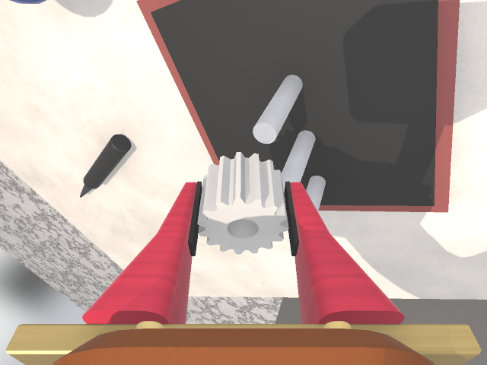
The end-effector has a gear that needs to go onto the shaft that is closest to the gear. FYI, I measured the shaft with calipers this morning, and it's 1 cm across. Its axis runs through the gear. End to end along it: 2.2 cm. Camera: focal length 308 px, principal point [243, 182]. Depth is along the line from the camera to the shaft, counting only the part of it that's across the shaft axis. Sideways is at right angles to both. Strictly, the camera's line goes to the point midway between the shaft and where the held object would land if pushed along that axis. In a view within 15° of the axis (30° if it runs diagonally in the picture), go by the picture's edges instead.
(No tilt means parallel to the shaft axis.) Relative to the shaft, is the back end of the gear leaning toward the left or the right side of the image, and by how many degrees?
Toward the right side, 20 degrees
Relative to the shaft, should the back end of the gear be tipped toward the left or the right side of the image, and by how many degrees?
Toward the left side, 20 degrees
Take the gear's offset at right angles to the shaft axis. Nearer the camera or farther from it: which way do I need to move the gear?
Nearer the camera.
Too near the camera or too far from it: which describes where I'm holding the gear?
Too far from it.
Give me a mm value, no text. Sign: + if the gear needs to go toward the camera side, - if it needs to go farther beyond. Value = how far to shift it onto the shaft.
9
